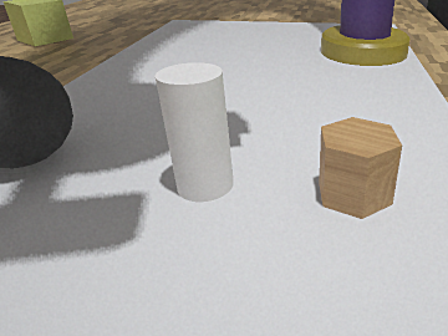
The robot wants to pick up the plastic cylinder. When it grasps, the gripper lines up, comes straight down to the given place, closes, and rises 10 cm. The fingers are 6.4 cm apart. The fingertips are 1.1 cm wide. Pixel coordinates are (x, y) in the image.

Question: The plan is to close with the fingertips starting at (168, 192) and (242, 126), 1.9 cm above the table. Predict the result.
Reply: It's held firmly, and lifts cleanly.
